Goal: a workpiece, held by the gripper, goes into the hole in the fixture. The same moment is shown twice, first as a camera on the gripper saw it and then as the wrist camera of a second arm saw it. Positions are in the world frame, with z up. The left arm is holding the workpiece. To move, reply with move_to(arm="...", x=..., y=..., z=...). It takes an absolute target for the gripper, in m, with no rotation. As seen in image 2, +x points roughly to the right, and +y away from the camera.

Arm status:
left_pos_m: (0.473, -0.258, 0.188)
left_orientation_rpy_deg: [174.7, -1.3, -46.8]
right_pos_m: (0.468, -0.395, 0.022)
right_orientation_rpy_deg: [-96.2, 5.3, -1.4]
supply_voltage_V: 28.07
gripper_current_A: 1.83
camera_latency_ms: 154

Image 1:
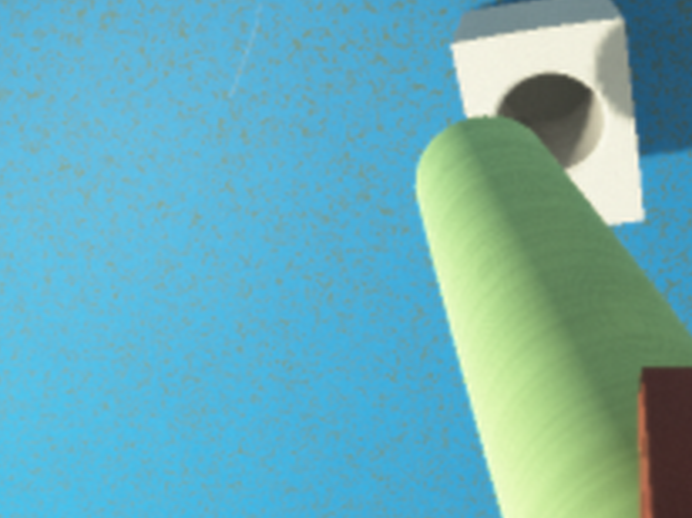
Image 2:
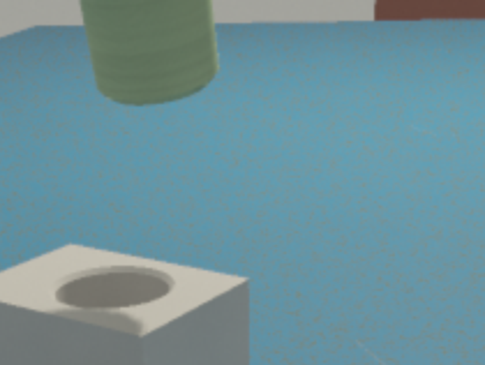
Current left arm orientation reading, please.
[174.7, -1.3, -46.8]

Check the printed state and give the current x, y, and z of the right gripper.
(0.468, -0.395, 0.022)
